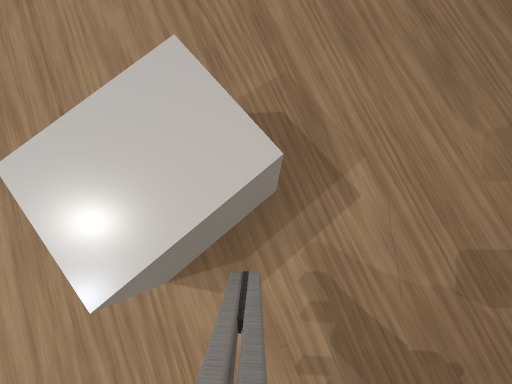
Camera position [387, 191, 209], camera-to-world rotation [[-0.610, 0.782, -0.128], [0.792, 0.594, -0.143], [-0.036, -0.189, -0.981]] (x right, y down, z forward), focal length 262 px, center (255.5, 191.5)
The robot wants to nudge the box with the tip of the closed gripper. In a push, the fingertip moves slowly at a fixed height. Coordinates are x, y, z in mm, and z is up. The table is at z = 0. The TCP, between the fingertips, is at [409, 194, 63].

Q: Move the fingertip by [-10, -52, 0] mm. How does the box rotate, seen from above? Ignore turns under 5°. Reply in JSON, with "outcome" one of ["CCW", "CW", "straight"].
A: {"outcome": "straight"}

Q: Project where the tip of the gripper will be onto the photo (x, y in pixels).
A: [184, 204]

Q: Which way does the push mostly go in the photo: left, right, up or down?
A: up

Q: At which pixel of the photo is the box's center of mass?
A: [169, 181]

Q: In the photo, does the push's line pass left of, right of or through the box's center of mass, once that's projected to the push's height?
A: Through it

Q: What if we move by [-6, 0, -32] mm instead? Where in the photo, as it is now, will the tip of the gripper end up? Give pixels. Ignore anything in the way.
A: [255, 263]

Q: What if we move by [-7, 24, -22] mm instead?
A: [286, 289]

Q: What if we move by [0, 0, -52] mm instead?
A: [251, 268]

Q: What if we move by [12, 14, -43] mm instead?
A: [255, 297]
